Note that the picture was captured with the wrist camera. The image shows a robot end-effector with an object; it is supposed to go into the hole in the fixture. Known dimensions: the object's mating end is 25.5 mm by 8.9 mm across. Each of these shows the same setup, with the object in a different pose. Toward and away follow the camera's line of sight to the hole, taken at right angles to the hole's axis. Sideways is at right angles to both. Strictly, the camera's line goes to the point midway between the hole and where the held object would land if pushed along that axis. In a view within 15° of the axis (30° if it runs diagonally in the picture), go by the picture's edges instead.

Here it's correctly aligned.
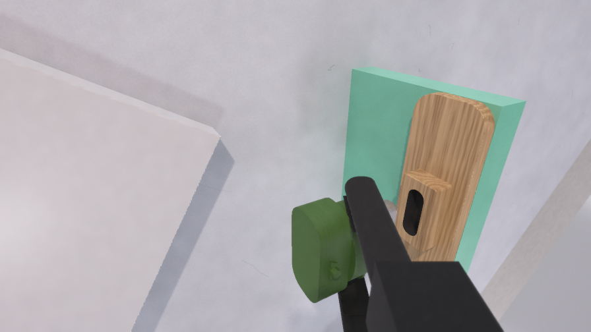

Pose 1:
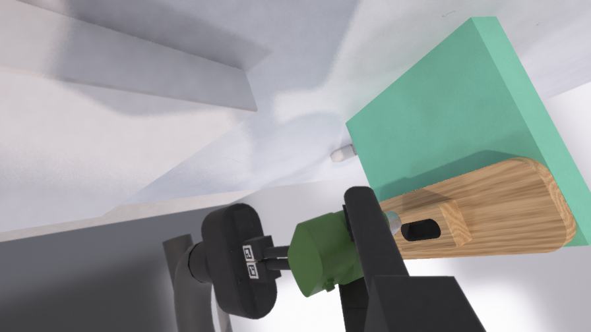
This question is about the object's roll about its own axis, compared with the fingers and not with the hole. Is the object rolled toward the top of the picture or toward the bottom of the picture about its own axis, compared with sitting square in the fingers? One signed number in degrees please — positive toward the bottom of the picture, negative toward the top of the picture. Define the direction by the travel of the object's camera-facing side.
25.4

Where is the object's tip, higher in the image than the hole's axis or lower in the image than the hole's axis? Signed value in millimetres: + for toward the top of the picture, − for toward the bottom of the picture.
7

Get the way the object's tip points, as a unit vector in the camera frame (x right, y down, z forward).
[0.90, -0.24, 0.37]

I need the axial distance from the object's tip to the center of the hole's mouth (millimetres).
17 mm
